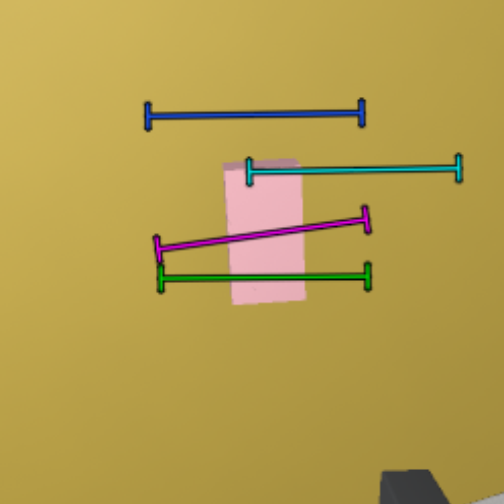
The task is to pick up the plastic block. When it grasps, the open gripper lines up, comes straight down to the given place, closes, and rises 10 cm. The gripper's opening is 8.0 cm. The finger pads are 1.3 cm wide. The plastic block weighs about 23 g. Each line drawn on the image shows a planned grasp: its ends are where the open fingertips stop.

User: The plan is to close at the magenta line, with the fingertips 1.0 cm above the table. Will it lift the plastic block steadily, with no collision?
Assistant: Yes
